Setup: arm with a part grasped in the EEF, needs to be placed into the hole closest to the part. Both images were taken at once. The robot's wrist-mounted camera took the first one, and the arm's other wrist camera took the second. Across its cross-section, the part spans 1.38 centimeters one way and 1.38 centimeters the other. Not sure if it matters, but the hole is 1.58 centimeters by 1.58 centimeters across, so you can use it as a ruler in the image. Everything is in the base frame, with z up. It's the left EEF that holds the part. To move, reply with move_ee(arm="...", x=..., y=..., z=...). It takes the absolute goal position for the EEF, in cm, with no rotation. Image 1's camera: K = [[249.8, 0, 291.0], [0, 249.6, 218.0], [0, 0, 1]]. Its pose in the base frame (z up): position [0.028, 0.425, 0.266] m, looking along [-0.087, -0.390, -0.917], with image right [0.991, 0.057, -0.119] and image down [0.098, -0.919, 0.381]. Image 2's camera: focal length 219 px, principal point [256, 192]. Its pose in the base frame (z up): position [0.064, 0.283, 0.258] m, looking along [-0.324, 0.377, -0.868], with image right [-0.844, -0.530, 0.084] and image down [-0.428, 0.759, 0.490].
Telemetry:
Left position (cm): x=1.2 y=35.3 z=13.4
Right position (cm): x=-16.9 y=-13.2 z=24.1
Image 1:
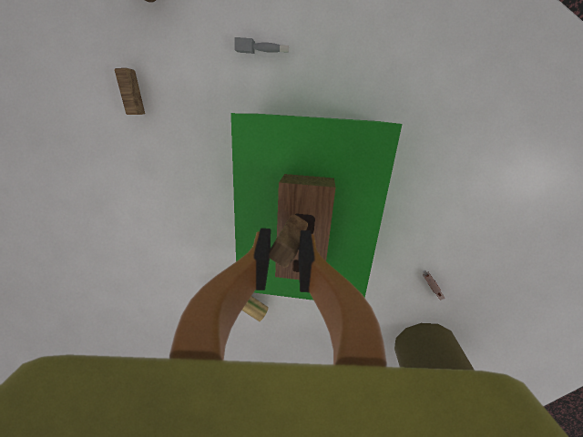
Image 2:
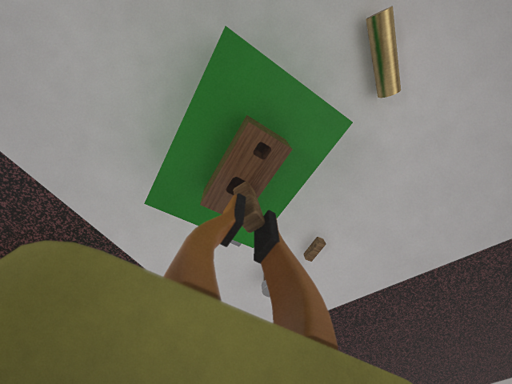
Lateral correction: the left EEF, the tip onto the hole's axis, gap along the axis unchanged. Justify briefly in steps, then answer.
Now at x=1.2 y=35.3 z=13.4
Move by x=0.5 y=0.1 z=0.0
x: 1.2 + 0.5 = 1.7
y: 35.3 + 0.1 = 35.4
z: 13.4 + 0.0 = 13.4
Answer: move_ee(arm="left", x=1.7, y=35.4, z=13.4)
